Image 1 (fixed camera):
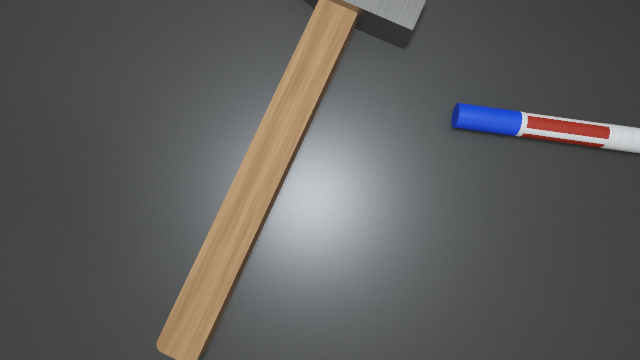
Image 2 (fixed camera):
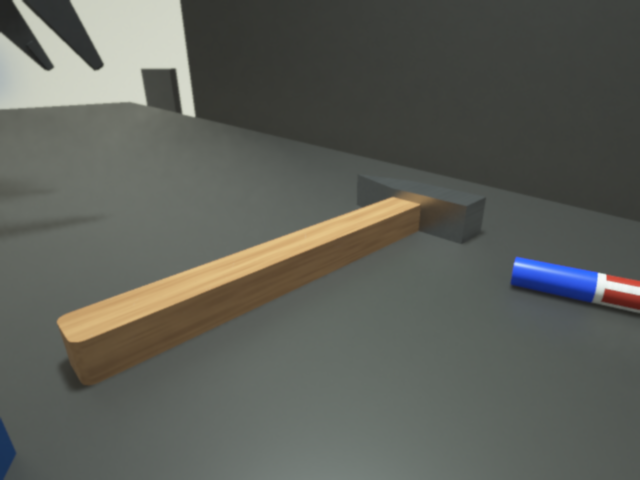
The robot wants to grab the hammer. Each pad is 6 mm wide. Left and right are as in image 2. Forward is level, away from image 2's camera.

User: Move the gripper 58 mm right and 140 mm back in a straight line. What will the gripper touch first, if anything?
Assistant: Nothing
